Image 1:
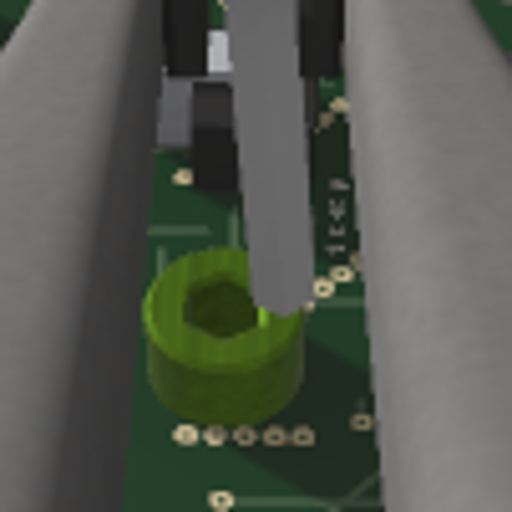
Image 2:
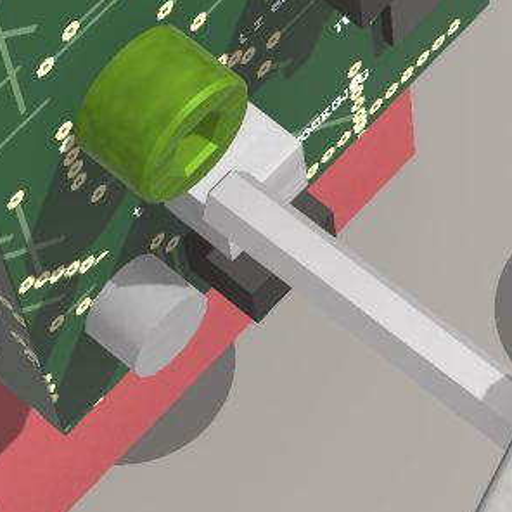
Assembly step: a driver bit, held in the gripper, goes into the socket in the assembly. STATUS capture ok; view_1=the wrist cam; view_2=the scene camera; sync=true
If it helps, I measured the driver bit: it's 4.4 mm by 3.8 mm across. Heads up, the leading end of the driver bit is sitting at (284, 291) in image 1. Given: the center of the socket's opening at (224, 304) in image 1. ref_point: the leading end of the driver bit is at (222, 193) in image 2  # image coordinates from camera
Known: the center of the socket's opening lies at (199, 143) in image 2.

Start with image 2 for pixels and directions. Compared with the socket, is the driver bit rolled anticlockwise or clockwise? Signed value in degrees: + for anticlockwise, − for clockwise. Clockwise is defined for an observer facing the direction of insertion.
1
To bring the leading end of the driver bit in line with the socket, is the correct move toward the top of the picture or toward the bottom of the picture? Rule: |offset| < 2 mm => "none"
none
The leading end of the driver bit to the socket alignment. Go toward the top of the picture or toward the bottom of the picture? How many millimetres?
Up, 2 mm
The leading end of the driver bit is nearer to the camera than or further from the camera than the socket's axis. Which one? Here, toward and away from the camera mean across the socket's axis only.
Further
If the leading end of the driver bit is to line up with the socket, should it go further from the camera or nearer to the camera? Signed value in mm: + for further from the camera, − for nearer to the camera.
-3
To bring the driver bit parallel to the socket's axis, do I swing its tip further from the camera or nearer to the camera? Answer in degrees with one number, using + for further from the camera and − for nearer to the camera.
-3
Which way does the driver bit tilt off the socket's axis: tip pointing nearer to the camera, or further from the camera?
Further
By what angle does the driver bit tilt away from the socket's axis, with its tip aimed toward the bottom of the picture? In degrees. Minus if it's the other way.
1
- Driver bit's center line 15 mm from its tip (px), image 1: (270, 121)
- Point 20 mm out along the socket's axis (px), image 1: (221, 75)
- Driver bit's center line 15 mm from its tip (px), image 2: (393, 323)
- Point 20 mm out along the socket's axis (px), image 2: (432, 327)
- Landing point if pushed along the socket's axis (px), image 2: (198, 174)
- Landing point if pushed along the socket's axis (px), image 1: (283, 312)
